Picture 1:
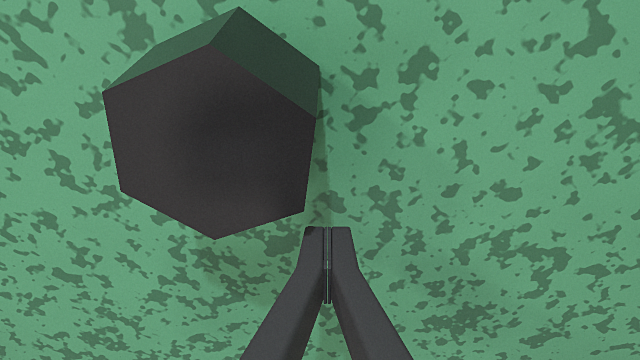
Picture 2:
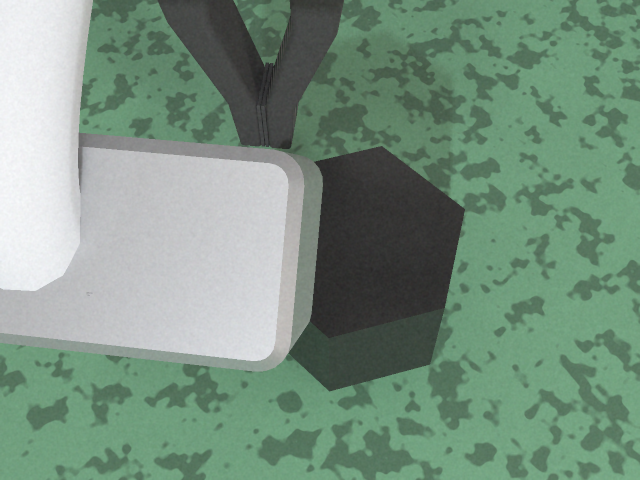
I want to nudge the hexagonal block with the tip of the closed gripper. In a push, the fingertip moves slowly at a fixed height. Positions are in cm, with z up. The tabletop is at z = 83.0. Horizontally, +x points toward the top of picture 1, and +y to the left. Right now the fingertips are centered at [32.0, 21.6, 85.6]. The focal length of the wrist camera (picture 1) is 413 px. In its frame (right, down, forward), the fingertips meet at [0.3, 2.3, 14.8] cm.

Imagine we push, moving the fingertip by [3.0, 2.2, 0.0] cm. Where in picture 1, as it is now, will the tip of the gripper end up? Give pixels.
[257, 172]

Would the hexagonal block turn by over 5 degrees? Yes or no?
No

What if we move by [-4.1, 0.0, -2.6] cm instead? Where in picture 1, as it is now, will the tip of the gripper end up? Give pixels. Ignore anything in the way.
[326, 269]
